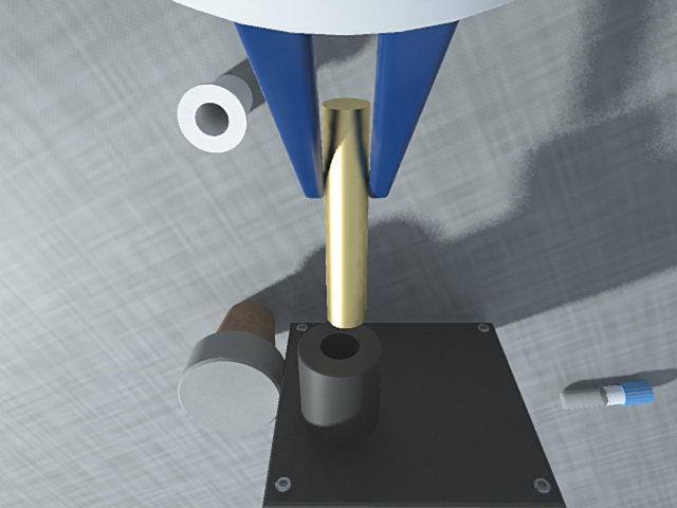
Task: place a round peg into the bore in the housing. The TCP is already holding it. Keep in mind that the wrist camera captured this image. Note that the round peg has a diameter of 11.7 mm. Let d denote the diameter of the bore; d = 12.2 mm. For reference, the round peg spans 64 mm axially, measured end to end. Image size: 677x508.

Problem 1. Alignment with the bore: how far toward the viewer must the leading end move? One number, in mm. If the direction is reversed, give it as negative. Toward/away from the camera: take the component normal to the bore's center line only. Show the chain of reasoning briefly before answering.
Leading end at [346, 315], bore at [339, 345]
Gap along the axis ≈ 10.1 mm
Pushed straight in, it lands at [346, 341]
Its miss has a component of 4.1 px away from the viewer
Scale that way ≈ 2.14 px/mm
Offset = 4.1 / 2.14 = 1.9 mm
So: +1.9
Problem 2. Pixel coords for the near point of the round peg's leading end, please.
[346, 328]
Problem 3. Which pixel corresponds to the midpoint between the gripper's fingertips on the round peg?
[346, 192]
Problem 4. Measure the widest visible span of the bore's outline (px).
39 px
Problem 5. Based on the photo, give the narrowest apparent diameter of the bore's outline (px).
26 px
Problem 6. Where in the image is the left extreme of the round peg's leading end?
[327, 315]
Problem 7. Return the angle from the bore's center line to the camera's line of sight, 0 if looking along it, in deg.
49°
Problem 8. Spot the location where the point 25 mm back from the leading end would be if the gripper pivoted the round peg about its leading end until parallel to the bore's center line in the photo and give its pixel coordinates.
[346, 243]
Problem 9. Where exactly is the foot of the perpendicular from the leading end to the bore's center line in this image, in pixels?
[339, 319]
